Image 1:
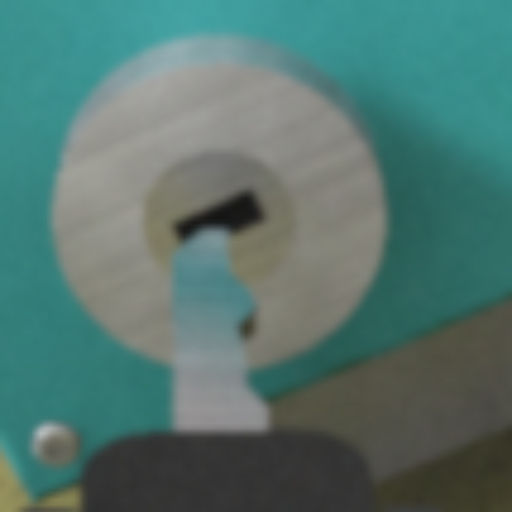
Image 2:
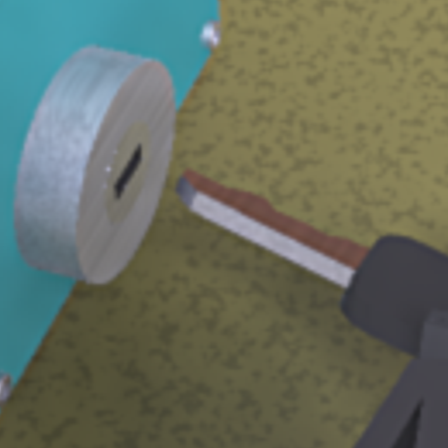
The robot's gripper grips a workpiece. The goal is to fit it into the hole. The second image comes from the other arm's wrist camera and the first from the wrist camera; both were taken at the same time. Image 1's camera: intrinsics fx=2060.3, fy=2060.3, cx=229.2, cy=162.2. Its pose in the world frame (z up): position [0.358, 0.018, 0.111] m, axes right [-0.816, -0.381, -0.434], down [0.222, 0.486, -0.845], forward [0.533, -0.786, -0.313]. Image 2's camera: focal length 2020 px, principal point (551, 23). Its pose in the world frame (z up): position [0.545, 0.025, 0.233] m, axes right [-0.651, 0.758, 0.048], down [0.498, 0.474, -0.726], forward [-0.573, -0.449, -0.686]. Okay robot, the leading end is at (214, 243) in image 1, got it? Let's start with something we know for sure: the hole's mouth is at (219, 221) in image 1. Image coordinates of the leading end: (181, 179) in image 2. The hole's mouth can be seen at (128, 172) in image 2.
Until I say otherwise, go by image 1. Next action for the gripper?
Tilt the workpiece's rear end 2.2 deg to the left and 14.9 deg nearer to the camera, pivoting on its leading end. Roll it 25.7 deg anticlockwise, as seen from its rear end. Move the workpiece 1 mm further from the camera. Then guide it straight in.
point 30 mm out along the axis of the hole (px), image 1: (217, 385)
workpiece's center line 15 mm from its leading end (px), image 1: (219, 368)
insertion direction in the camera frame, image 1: [0.00, -0.35, 0.94]
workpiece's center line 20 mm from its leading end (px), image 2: (332, 255)
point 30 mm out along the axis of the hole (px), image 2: (368, 231)
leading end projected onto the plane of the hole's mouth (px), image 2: (127, 165)
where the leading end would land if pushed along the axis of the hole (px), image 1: (214, 211)
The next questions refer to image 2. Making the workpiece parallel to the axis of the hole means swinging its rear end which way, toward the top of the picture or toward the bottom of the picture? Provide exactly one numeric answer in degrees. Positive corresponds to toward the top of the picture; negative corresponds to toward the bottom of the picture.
12.6
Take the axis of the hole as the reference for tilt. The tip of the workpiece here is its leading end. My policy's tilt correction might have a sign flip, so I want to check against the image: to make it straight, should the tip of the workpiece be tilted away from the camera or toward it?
The tip should be tilted away from the camera.
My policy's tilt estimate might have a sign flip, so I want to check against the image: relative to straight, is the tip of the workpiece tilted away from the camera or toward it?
The tip is tilted toward the camera.
